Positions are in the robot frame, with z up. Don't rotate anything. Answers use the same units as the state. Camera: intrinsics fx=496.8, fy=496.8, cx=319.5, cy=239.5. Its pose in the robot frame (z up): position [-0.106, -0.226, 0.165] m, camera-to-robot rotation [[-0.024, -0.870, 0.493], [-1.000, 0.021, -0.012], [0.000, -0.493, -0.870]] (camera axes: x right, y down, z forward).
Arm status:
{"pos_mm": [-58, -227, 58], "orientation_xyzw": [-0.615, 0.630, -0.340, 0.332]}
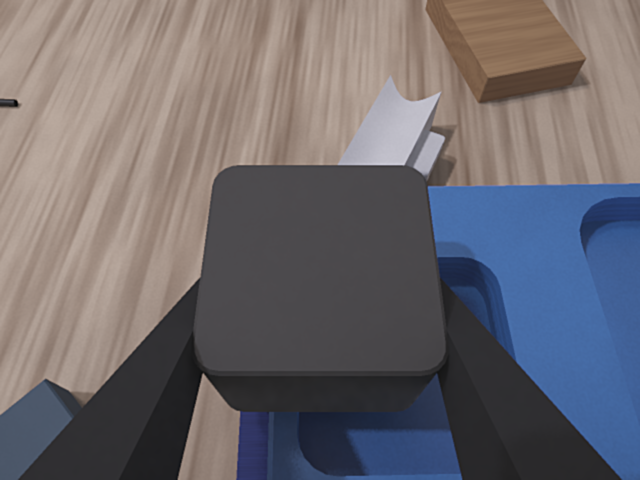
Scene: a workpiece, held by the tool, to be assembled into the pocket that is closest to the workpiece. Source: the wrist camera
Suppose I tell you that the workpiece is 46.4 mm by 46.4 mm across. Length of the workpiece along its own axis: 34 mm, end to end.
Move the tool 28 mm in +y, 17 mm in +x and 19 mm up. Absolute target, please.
[-41, -199, 77]

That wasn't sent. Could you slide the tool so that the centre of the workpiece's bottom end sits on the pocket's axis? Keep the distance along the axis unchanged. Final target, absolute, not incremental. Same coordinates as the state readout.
[-68, -248, 58]

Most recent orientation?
[-0.615, 0.630, -0.340, 0.332]
